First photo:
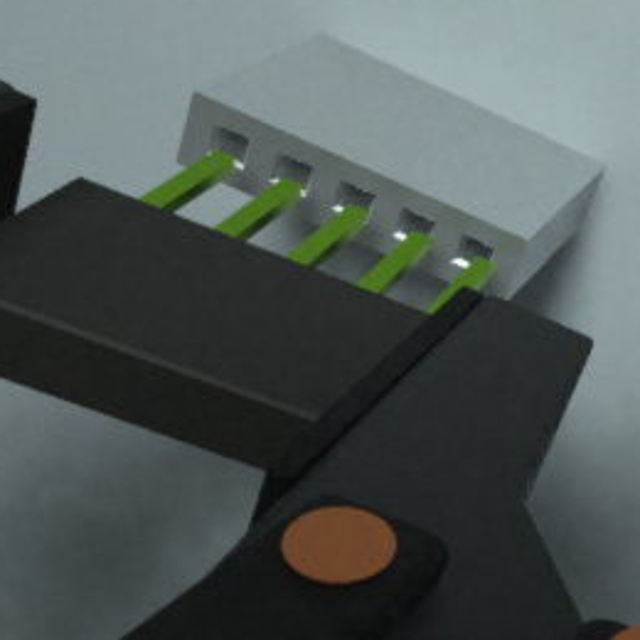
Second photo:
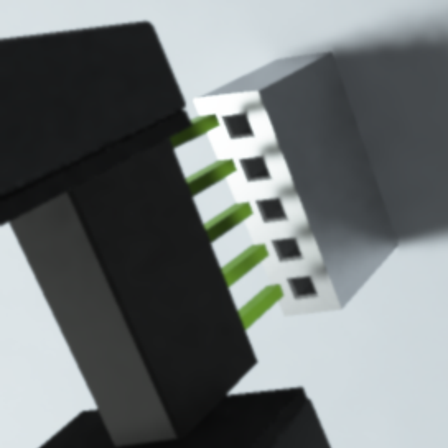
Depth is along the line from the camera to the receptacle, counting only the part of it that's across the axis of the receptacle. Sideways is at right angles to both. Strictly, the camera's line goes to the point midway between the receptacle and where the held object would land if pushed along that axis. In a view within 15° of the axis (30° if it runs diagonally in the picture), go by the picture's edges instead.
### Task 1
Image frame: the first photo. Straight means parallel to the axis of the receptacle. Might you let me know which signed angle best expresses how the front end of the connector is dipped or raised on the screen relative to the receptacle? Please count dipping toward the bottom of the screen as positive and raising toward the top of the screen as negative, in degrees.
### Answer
-4°
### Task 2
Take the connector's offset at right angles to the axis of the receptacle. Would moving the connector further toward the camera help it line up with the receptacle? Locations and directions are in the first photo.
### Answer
No
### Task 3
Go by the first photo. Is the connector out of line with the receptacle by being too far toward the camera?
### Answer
Yes
